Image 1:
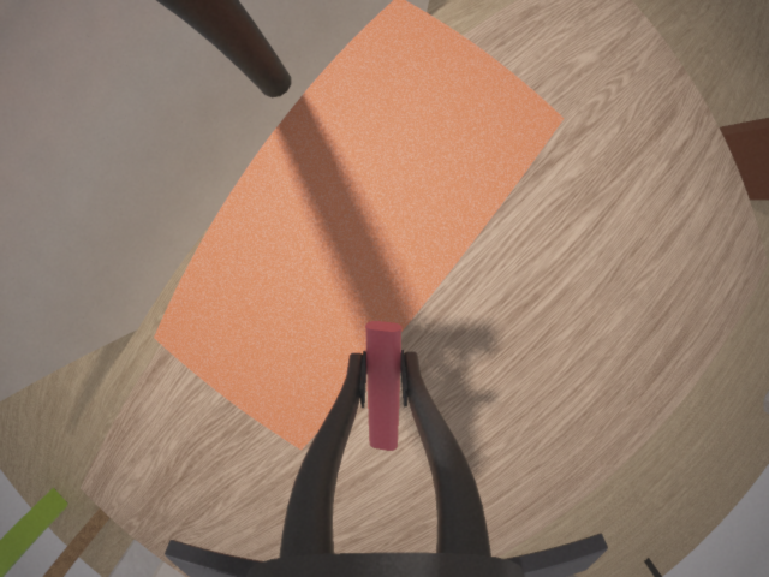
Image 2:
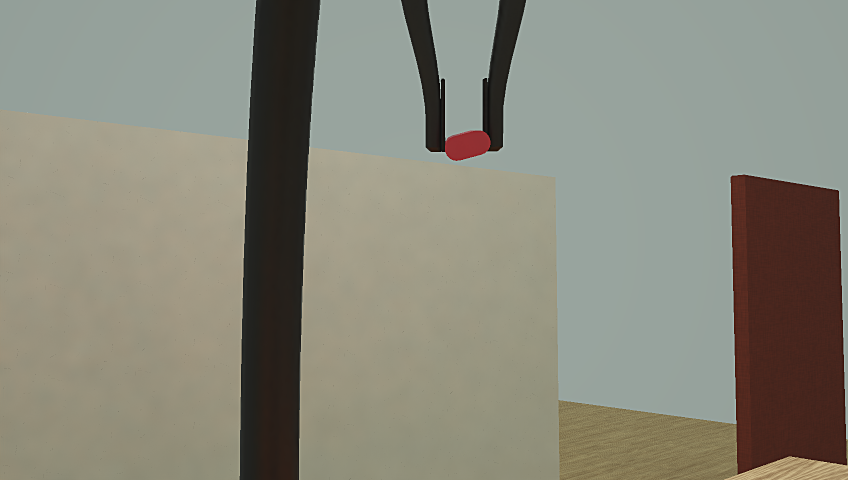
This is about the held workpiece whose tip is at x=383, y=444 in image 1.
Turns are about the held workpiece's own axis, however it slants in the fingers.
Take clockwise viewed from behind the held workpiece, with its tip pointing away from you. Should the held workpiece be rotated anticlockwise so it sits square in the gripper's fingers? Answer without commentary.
Yes
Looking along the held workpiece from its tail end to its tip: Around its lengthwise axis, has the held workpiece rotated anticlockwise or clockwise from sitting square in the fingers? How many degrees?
14 degrees clockwise
